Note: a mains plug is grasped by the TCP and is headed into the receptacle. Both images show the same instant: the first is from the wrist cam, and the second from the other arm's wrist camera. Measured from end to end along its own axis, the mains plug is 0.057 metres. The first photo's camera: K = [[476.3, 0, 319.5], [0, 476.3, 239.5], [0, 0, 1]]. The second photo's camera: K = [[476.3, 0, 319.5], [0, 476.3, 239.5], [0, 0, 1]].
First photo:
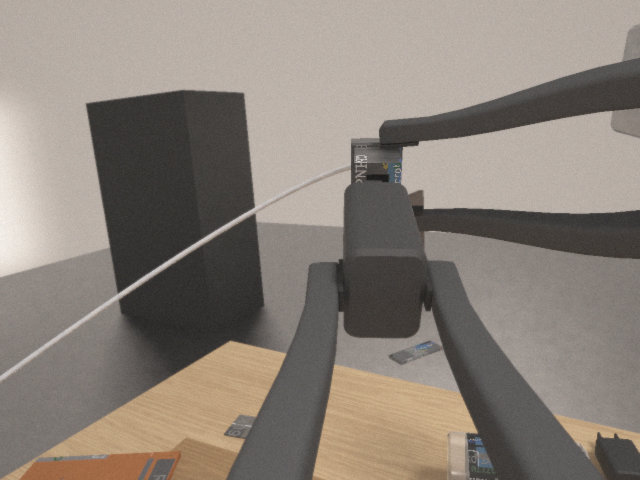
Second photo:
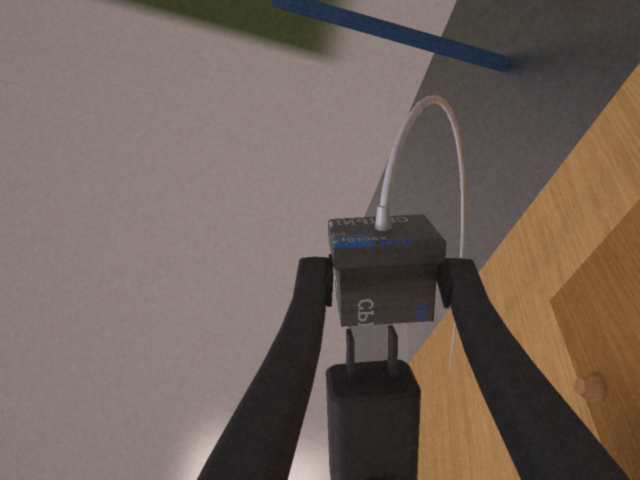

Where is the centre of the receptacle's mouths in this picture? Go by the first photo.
(377, 195)
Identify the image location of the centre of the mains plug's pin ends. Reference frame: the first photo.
(371, 199)
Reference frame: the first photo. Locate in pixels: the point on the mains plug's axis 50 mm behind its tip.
(382, 282)
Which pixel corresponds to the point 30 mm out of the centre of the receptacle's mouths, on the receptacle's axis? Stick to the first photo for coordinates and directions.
(379, 235)
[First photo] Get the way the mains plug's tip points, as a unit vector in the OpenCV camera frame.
[0.04, -0.50, 0.87]
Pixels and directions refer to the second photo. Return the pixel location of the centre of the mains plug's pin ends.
(371, 331)
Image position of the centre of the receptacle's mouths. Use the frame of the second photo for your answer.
(381, 308)
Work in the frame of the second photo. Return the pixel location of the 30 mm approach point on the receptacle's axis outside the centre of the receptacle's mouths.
(380, 394)
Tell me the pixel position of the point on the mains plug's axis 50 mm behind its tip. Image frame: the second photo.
(371, 466)
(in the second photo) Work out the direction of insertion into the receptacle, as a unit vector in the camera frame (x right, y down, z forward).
[-0.03, -0.93, -0.37]
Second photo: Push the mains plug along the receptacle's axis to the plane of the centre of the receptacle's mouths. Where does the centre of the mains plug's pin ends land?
(371, 304)
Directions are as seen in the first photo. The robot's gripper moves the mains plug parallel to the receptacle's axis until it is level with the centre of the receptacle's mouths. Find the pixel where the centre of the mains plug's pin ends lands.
(371, 188)
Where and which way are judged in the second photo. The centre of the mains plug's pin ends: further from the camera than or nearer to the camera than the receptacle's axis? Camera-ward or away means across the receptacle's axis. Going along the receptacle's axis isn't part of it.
Further
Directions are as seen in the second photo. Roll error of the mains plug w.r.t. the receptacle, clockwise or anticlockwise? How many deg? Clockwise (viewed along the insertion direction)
Clockwise, 2°
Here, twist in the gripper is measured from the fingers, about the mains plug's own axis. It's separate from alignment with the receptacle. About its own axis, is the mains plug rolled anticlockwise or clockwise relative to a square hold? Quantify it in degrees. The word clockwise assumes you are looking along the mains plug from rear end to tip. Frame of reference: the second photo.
Clockwise, 2°
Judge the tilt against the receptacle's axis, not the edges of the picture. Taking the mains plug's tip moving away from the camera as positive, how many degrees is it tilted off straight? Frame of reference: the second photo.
2°
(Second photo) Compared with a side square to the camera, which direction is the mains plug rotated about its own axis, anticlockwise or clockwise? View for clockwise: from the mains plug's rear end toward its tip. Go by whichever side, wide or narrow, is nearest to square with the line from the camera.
Clockwise
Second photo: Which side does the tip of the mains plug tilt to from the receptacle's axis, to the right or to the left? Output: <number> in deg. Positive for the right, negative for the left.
0
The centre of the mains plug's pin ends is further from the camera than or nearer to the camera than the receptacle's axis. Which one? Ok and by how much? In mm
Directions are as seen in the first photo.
Nearer, 2.6 mm
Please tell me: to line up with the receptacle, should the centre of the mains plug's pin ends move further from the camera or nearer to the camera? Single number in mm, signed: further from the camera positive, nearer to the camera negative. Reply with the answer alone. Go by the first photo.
2.6
